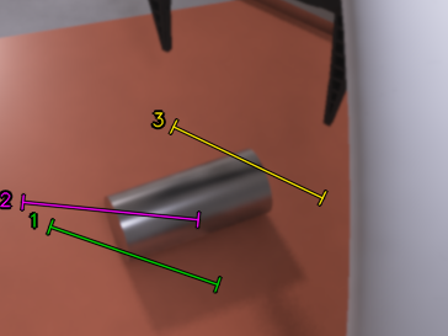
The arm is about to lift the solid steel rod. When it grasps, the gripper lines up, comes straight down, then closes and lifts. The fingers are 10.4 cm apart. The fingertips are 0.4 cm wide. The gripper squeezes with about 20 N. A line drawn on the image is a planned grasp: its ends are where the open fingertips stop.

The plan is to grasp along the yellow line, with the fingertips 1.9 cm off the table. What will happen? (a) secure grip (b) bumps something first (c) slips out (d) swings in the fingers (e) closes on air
c
